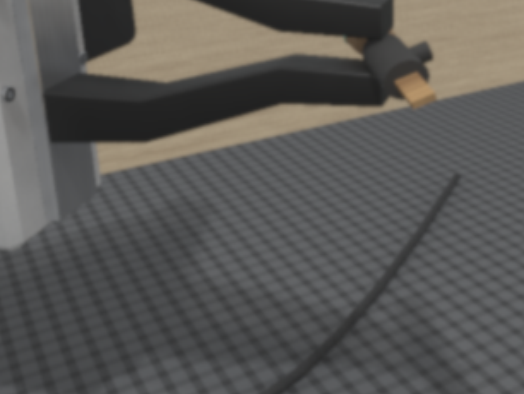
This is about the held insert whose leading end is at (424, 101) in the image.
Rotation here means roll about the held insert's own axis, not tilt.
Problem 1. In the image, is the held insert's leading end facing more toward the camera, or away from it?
Toward
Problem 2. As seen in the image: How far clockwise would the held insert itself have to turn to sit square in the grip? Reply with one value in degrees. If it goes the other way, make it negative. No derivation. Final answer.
18
